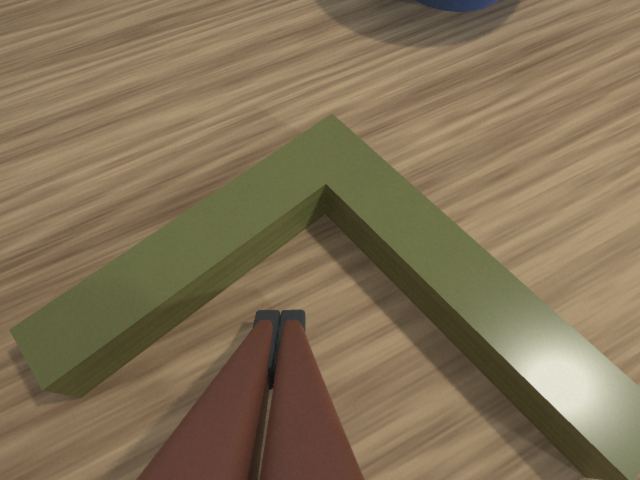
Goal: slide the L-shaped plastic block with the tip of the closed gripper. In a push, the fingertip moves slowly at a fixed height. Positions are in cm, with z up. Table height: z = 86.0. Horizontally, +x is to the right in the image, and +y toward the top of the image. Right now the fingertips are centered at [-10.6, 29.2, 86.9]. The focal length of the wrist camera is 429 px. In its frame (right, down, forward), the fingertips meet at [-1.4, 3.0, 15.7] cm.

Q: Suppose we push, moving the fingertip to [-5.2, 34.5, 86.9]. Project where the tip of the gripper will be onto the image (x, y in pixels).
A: [414, 198]

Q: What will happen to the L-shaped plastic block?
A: It slides along with almost no turn.
